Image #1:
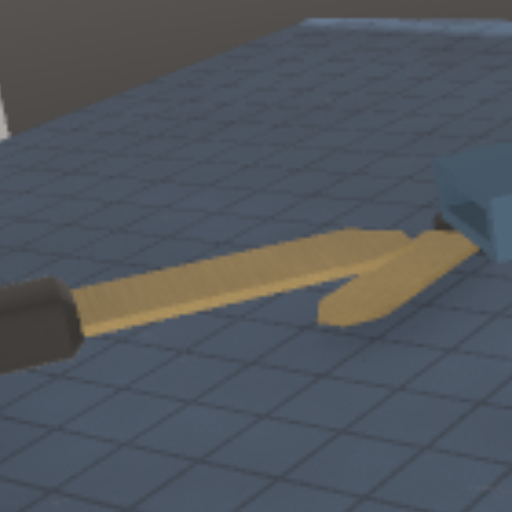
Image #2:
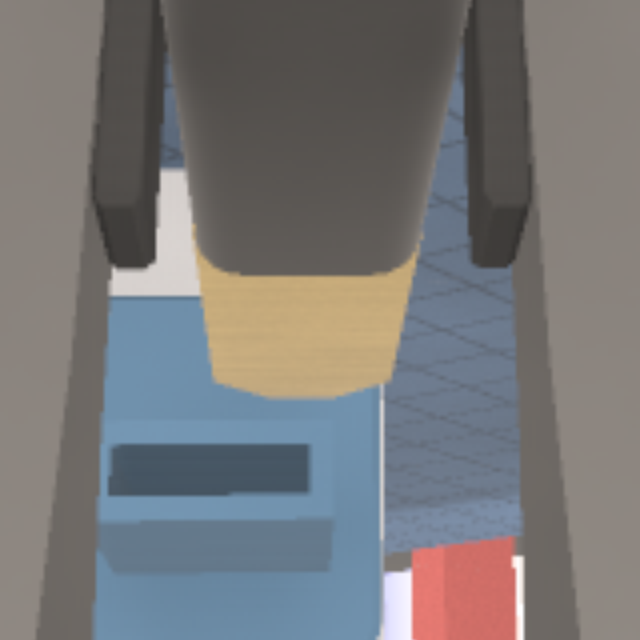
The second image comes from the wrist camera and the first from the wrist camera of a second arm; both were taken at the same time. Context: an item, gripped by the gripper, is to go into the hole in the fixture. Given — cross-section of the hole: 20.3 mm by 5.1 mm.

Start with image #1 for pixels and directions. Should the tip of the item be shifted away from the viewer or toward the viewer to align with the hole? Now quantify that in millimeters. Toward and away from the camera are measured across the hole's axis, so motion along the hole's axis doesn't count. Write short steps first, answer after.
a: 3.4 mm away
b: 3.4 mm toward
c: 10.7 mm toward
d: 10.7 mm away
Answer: Image #1: leading end at (407,238), hole at (464,208)
Image #2: leading end at (301,392), hole at (210,469)
Let g be the gap along the axis, d the offset away from image #1's camera, and s the offset downward in image #1
s ≈ 2.5 mm
In image #1 it looks 10.0 mm out along the axis: 0.95 g + 0.3 d = 10.0
In image #2 it looks 10.5 mm across the axis (right is positive): 1.0 d - 0.08 s = 10.5
Solving: g = 7.1 mm, d = 10.7 mm
Answer: c

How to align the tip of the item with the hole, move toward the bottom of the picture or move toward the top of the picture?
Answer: Up

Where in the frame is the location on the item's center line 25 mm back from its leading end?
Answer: (254,272)

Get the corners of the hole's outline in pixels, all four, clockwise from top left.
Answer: (440,176), (486,210), (490,242), (444,207)

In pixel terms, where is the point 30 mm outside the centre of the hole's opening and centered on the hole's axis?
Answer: (276,252)

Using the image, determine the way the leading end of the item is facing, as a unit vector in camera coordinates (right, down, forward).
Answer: [0.94, -0.22, 0.28]

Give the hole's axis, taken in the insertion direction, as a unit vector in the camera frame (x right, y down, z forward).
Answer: [0.93, -0.23, 0.29]

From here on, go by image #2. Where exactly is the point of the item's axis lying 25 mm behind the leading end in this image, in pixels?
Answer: (304,323)

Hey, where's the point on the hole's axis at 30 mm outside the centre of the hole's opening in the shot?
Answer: (192,396)

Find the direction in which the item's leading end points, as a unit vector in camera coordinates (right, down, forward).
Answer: [-0.08, 0.44, 0.89]

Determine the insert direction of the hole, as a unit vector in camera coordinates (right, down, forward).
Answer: [-0.07, 0.45, 0.89]

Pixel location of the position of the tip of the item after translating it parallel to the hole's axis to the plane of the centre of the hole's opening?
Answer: (302,409)

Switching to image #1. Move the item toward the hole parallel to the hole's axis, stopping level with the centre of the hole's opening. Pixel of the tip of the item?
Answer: (448,228)

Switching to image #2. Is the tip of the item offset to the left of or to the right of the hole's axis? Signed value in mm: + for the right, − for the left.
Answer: 9.1

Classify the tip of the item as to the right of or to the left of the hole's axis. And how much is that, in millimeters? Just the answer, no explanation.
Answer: 9.1 mm right
